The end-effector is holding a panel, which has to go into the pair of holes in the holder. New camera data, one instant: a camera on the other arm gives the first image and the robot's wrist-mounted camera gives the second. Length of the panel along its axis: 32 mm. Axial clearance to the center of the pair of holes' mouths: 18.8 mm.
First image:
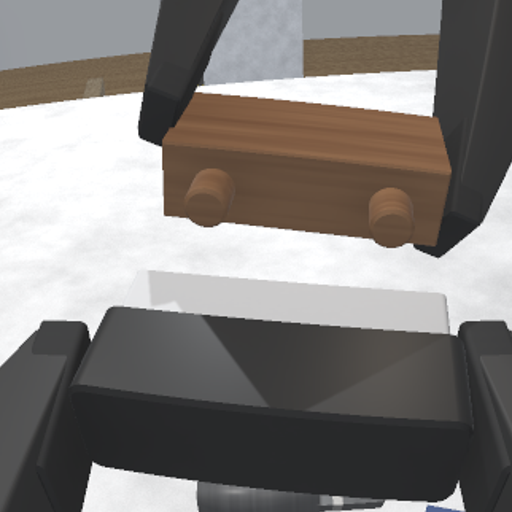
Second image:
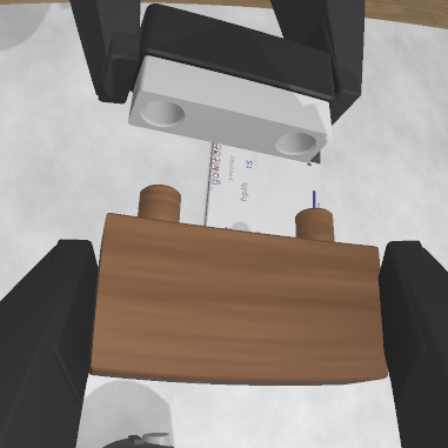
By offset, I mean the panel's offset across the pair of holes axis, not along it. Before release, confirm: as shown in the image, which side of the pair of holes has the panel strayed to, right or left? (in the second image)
Right

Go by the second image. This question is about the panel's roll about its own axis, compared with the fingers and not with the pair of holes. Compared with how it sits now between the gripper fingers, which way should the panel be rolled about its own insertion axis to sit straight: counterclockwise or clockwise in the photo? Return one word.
counterclockwise

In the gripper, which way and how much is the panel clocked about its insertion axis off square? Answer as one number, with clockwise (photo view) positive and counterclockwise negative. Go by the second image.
18°

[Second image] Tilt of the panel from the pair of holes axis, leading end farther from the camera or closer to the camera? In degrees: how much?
closer, 2°

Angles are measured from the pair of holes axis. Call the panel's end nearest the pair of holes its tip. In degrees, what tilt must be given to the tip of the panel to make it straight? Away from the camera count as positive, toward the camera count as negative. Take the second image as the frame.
+2°

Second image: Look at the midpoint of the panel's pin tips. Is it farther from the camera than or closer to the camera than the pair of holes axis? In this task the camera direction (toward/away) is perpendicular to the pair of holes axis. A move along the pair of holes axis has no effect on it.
closer

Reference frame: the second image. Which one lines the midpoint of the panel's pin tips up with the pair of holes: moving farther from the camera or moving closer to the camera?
farther

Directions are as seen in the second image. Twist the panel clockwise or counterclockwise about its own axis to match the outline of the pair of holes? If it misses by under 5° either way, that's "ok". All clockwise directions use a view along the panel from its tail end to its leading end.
ok

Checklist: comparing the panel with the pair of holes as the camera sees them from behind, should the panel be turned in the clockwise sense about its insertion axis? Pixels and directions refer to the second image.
Yes

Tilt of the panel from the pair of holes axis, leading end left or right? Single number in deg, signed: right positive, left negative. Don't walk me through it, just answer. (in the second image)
0
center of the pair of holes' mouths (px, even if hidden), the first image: (288, 316)
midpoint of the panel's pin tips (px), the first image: (297, 220)
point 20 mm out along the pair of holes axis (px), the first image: (302, 236)
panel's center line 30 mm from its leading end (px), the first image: (311, 141)
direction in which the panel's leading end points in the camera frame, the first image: [-0.12, 0.53, -0.84]
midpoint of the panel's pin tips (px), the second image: (240, 203)
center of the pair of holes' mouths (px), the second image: (232, 129)
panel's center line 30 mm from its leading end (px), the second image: (239, 368)
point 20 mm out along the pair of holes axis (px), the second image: (230, 217)
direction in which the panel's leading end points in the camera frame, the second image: [0.01, -0.89, 0.46]
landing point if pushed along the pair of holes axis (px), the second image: (241, 120)
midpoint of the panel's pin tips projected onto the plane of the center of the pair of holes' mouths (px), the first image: (284, 295)
